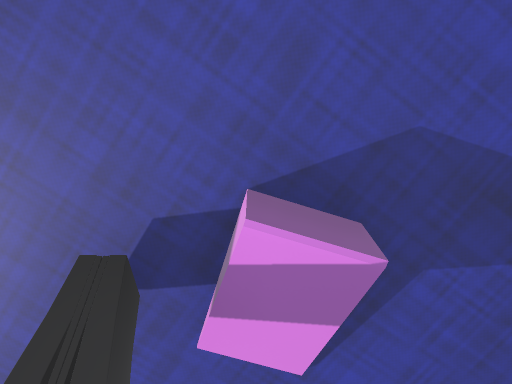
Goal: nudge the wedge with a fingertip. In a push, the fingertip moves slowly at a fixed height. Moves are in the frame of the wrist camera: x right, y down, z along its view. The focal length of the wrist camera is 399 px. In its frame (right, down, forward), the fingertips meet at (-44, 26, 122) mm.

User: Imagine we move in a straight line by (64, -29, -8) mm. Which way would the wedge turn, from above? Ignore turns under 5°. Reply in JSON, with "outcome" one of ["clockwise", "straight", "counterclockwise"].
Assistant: {"outcome": "clockwise"}
